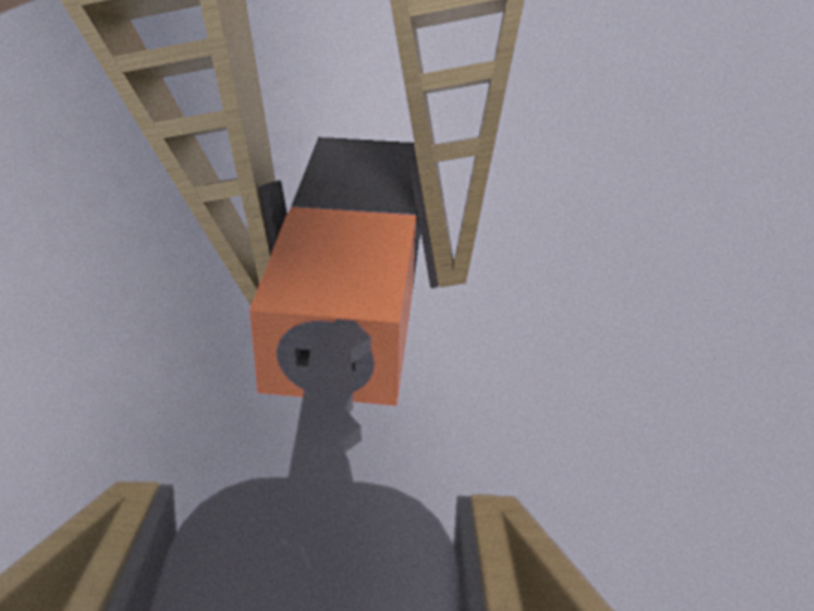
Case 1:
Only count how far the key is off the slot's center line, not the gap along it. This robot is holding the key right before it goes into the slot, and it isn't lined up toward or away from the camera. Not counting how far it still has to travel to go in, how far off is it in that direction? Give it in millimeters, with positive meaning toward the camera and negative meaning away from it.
+7 mm
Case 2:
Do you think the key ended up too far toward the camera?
Yes
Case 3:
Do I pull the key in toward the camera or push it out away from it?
Push it out away from the camera, 7 mm.
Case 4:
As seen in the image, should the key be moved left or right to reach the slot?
Left
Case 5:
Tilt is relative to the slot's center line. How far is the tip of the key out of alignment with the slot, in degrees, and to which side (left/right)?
4 degrees, left
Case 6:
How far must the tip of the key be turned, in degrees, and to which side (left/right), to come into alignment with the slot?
4 degrees, right
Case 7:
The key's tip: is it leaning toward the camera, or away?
toward
